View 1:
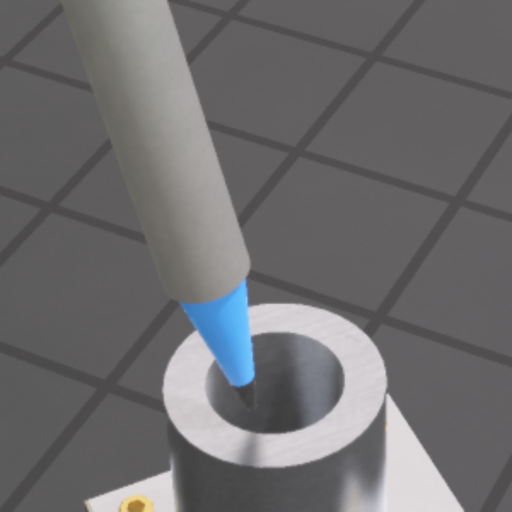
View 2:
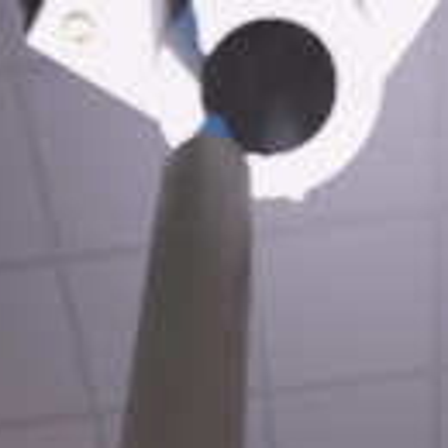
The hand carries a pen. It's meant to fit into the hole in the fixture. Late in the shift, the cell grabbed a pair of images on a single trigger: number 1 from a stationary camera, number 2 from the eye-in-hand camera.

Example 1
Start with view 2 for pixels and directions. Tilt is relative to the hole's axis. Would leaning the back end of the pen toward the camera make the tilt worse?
Yes
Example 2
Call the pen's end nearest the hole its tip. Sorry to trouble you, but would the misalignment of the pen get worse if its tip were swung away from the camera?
Yes
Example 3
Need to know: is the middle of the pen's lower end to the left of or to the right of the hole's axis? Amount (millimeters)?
left, 7 mm
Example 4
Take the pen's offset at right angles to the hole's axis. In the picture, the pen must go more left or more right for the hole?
More right
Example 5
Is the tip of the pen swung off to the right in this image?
Yes.
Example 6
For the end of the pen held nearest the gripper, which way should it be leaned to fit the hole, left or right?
right
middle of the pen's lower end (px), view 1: [252, 409]
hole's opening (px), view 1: [275, 381]
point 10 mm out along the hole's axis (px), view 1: [271, 319]
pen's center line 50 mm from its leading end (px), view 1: [134, 59]
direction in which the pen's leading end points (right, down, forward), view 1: [0.19, 0.81, 0.56]
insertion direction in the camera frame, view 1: [0.00, 0.82, 0.57]
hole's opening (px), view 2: [269, 89]
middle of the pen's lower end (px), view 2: [213, 112]
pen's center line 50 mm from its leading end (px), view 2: [196, 300]
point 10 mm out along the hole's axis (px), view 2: [277, 134]
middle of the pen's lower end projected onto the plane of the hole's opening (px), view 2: [212, 103]
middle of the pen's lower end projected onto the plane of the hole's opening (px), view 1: [253, 422]
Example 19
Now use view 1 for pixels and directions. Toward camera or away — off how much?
6 mm toward the camera.
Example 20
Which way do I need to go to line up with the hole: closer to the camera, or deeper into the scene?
Deeper into the scene.
